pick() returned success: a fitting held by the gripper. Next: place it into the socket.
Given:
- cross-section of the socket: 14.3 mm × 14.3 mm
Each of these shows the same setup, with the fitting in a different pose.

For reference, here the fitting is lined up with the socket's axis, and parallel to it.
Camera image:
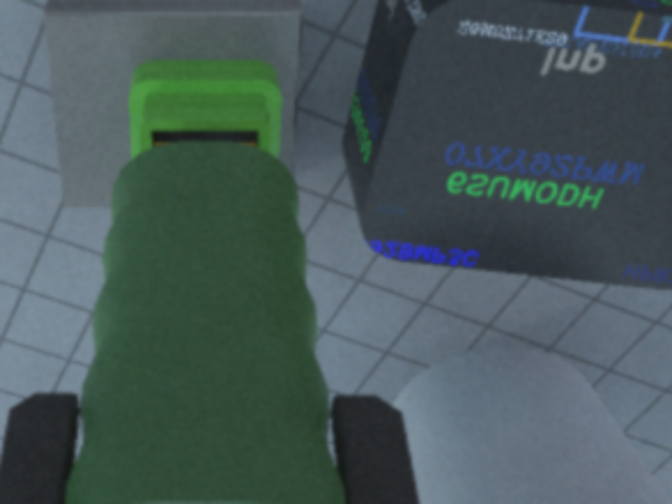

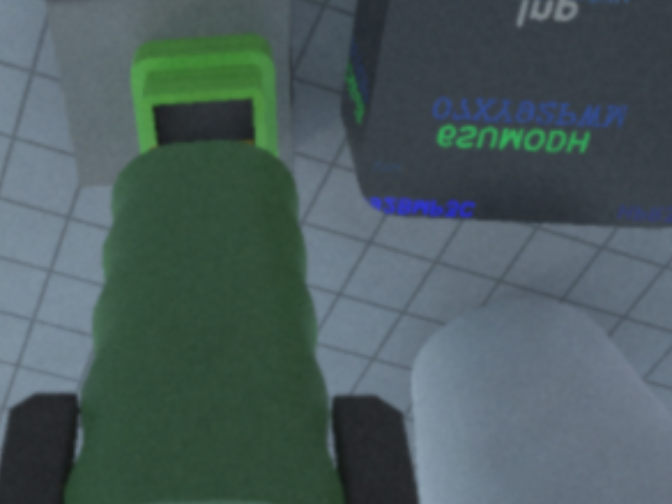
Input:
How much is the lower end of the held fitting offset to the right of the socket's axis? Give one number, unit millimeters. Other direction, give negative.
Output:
-0.1
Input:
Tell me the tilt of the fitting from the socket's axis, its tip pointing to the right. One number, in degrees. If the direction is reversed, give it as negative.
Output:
0
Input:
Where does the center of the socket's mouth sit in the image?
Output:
(206, 144)
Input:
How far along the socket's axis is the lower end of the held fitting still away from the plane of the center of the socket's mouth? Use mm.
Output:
10.2 mm

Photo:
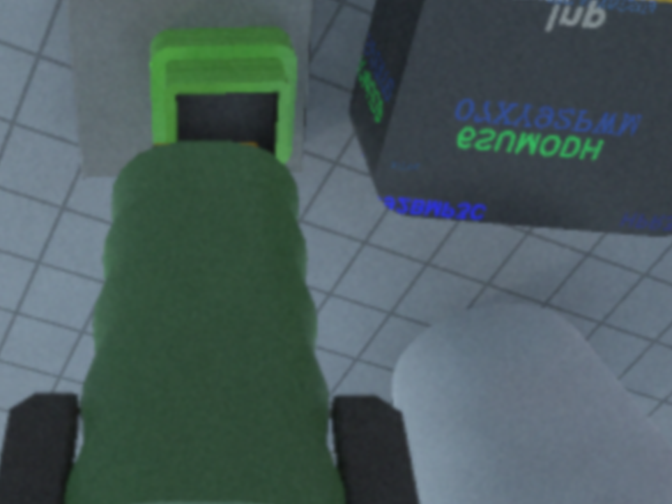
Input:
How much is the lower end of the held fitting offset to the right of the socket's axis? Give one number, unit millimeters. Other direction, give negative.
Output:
-3.7
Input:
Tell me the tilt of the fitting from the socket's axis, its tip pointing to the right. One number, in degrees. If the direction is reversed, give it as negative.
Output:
3
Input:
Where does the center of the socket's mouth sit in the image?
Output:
(226, 136)
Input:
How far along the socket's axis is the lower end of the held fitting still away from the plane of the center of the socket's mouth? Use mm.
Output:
8.5 mm

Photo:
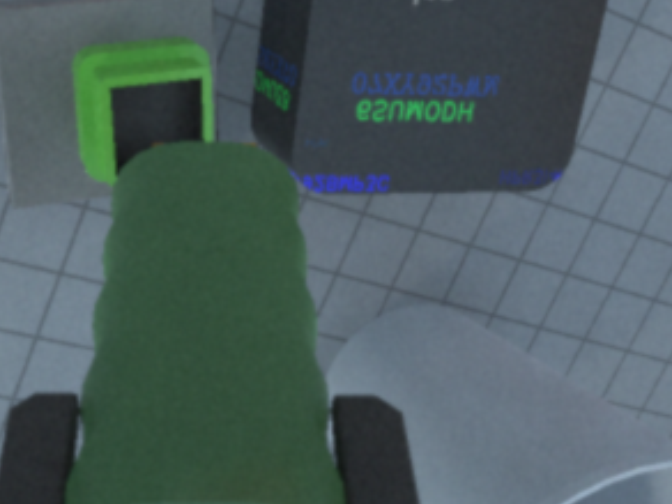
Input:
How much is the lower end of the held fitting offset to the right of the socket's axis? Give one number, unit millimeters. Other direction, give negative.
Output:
1.8
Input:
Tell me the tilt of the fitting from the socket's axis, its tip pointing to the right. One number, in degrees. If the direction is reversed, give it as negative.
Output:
16
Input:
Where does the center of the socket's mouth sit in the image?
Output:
(158, 127)
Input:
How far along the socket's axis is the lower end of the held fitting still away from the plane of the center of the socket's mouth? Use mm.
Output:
18.8 mm
